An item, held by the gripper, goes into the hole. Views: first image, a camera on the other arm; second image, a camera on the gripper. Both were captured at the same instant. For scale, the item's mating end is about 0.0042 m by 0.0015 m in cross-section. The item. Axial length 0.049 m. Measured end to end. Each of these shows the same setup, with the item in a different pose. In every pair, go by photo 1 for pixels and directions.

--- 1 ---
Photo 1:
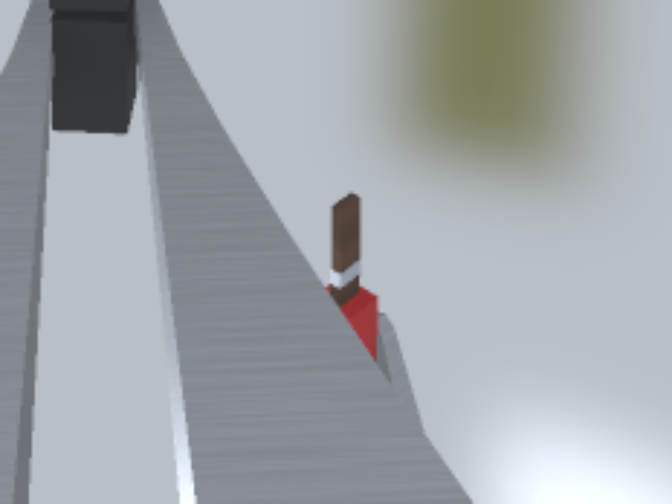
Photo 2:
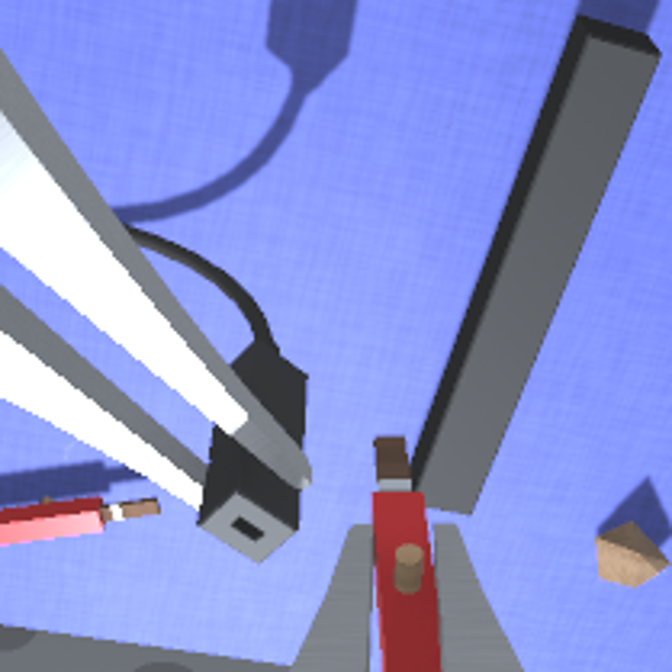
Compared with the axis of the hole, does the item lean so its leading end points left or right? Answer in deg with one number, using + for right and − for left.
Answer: -1
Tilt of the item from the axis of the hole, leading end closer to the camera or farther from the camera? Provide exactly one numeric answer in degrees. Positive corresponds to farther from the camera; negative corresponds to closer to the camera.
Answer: -2
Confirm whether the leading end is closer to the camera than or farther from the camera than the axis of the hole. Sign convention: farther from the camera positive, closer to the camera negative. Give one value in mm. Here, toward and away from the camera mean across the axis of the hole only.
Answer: -1.7
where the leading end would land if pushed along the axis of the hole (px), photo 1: (348, 126)

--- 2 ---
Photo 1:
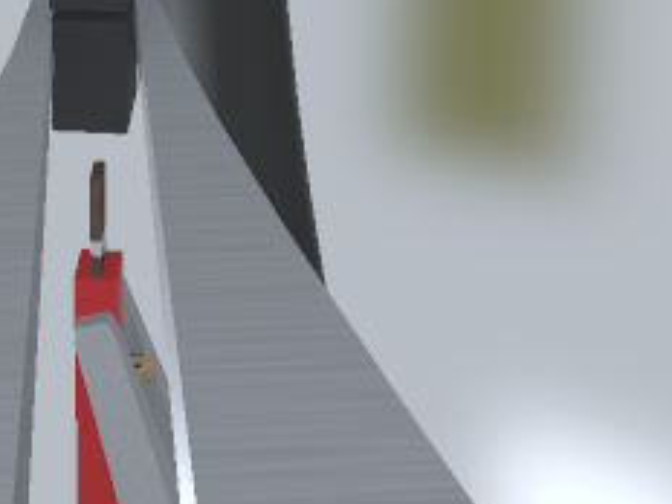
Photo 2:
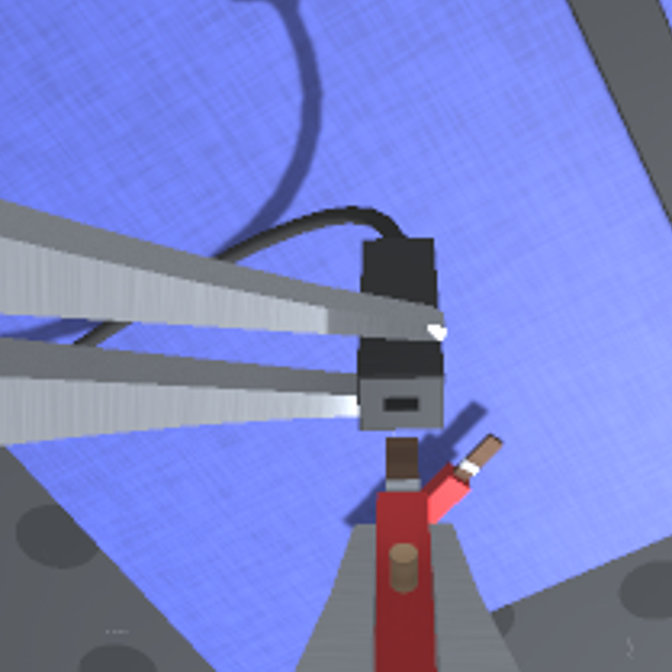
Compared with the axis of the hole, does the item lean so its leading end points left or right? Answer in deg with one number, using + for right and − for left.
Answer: 0
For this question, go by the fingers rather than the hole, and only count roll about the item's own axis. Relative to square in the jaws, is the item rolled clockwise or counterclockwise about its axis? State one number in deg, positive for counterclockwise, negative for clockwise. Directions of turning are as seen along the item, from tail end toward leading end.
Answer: 0
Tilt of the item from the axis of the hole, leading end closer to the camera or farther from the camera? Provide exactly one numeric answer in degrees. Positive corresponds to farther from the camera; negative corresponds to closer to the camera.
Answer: 0
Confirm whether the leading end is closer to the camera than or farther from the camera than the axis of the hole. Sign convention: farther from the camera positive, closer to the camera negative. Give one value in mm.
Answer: 0.0
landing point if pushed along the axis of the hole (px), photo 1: (96, 110)

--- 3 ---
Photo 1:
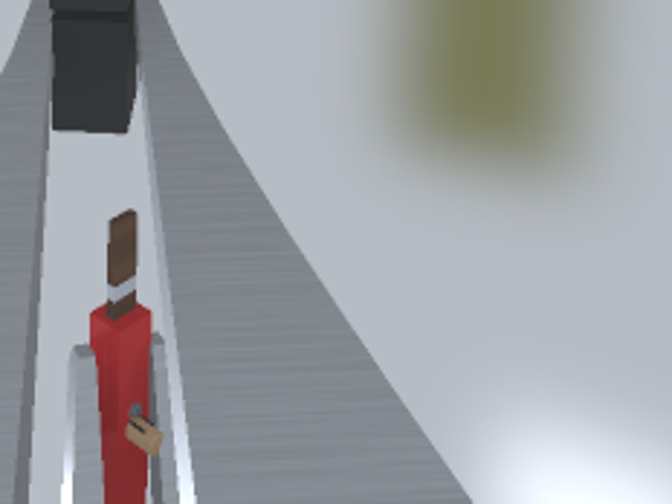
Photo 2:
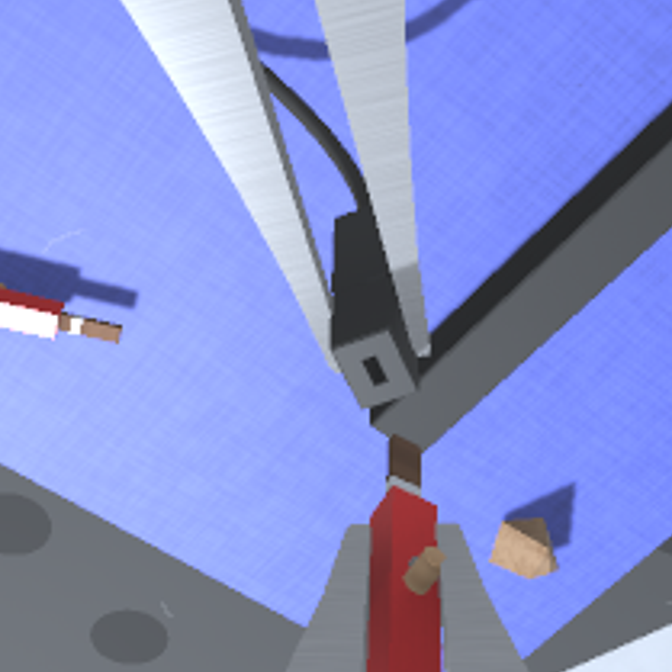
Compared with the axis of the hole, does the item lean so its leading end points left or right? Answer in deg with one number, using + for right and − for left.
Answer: 2
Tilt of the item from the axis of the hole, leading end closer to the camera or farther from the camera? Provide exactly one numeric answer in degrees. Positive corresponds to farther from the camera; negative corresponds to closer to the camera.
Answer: 3
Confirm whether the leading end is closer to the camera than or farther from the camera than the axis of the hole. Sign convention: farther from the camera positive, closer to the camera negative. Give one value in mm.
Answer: 1.5
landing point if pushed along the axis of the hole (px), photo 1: (122, 103)

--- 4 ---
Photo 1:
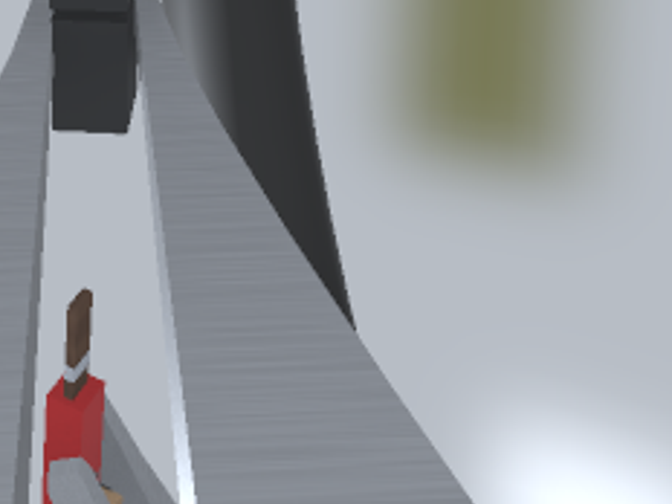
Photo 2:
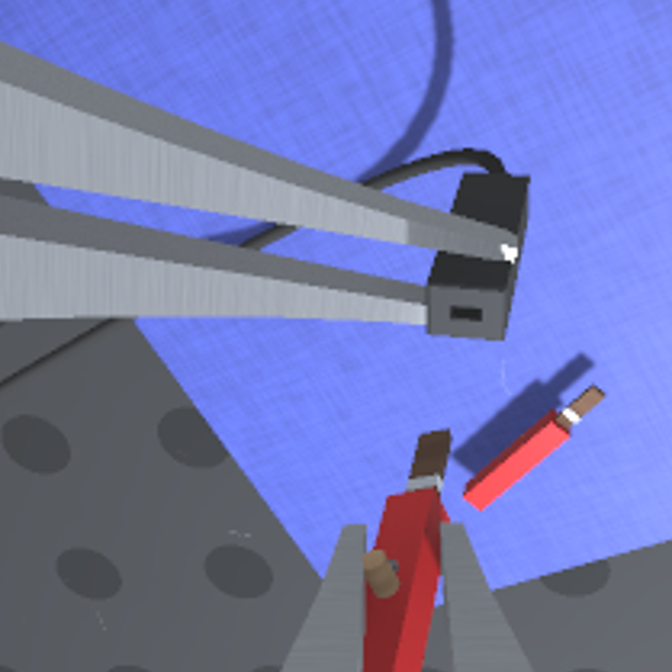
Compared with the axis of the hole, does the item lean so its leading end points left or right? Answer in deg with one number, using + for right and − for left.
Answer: 3
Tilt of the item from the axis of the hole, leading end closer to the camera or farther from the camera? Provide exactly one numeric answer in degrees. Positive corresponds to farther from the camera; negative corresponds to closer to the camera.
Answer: -1
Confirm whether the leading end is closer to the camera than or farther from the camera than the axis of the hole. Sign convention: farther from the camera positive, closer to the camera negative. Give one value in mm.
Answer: 0.2
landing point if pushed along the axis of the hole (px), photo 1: (77, 109)

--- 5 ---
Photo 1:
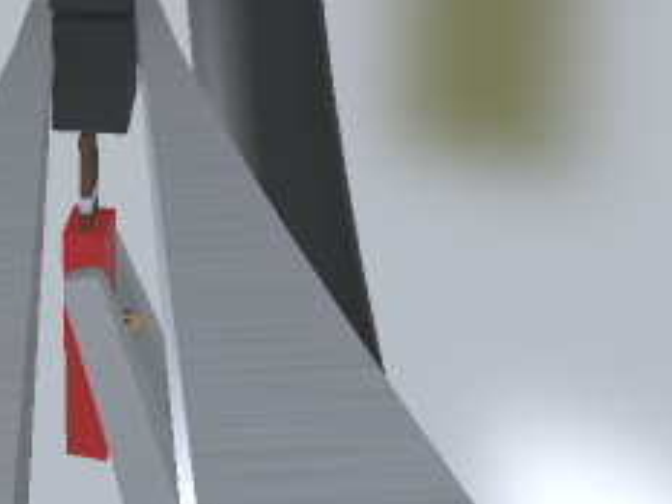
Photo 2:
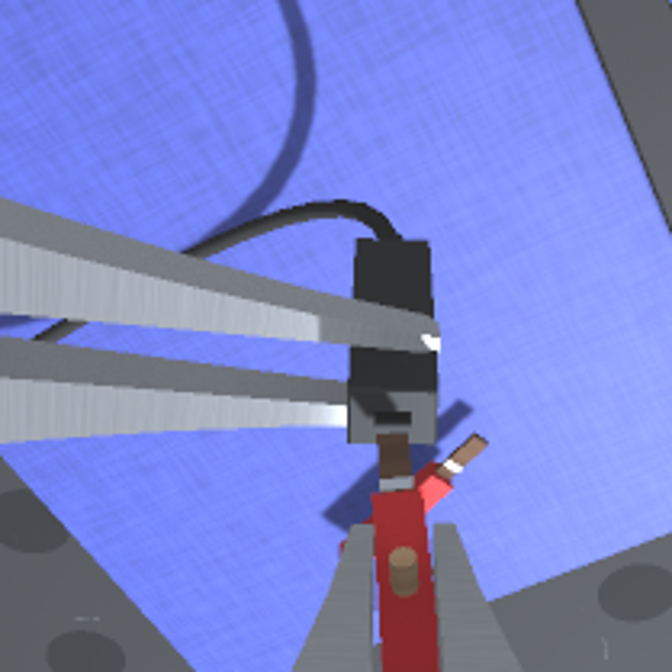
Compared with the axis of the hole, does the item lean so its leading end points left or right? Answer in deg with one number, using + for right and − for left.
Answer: 0
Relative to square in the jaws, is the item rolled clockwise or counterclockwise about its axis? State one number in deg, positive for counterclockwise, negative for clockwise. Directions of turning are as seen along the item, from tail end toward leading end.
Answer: 3
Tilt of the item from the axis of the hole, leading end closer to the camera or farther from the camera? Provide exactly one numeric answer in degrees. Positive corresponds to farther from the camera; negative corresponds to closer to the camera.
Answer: -3
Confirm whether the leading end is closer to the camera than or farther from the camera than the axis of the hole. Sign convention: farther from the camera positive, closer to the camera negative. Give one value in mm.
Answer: 0.2
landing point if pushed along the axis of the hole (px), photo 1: (88, 109)

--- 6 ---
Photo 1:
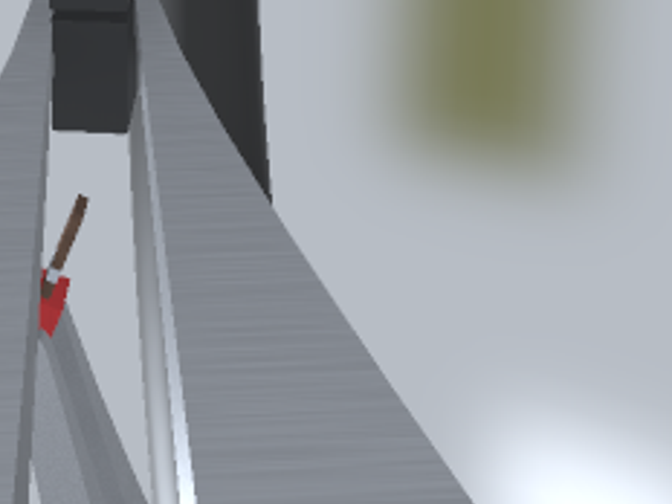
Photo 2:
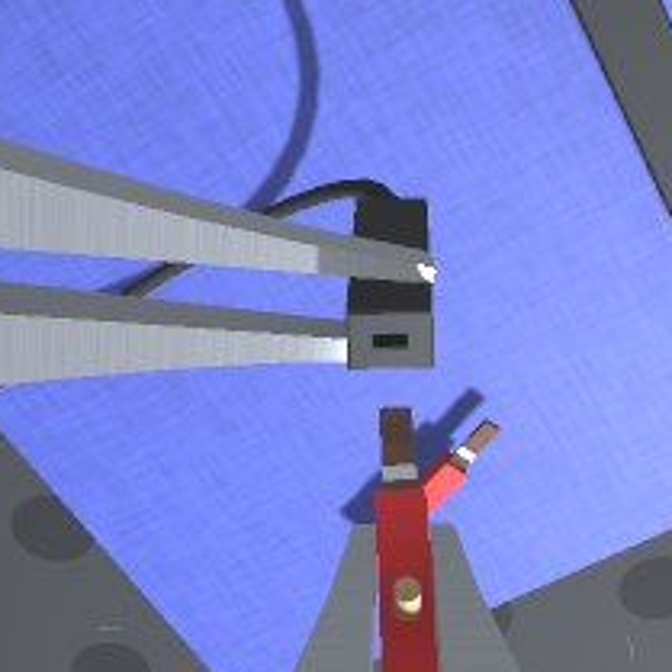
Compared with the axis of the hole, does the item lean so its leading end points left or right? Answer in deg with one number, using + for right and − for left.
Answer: 21
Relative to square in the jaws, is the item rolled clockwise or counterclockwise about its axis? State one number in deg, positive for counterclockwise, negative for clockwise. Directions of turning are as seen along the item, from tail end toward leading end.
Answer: 0
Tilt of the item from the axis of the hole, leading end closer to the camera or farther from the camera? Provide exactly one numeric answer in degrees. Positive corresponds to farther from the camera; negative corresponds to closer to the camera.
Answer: -6
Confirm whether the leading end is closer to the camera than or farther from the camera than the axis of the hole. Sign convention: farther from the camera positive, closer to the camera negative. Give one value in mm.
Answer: 1.1
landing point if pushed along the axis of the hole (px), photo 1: (79, 106)
